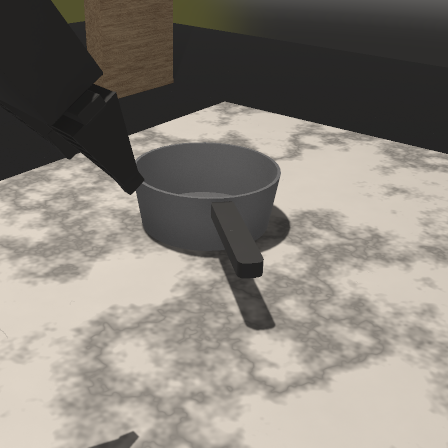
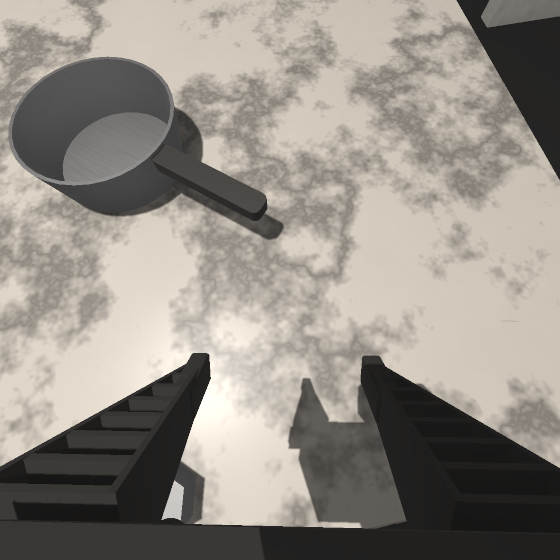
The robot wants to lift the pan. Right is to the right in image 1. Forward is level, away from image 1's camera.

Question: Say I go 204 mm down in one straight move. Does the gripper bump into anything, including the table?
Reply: Yes
